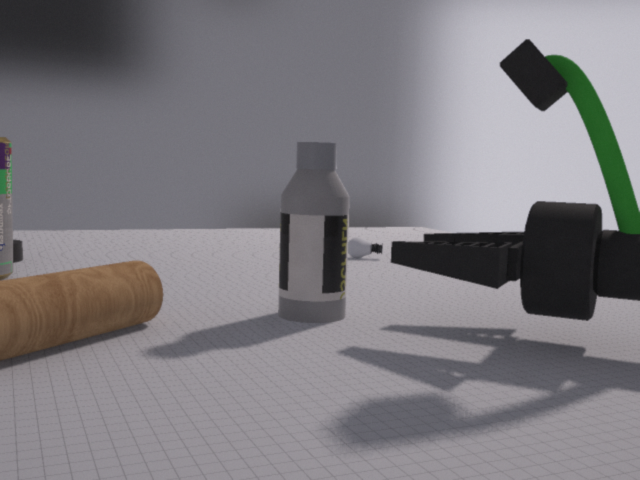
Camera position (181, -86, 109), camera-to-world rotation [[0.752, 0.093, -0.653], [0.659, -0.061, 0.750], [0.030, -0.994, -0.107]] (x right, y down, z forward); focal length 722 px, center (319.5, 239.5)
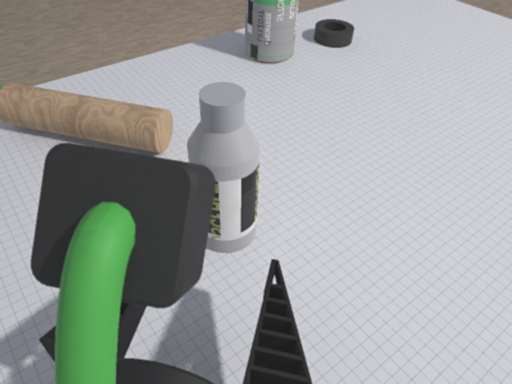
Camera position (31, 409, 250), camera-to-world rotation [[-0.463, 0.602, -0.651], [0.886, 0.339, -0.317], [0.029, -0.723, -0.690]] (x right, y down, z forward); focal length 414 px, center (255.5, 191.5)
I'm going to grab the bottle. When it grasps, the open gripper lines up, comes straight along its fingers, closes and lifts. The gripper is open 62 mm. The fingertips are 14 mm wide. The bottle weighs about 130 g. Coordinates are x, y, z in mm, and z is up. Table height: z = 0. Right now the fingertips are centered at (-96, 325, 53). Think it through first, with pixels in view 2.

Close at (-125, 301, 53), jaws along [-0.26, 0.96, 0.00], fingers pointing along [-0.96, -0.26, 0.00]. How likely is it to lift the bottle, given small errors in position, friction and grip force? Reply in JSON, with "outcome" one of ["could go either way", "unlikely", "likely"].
Open fingertips: (167, 202) and (257, 218)
Their height above the table: 53 mm
Way in: clear.
Between the pads: nothing. They close 7 mm short of it.
Answer: {"outcome": "unlikely"}
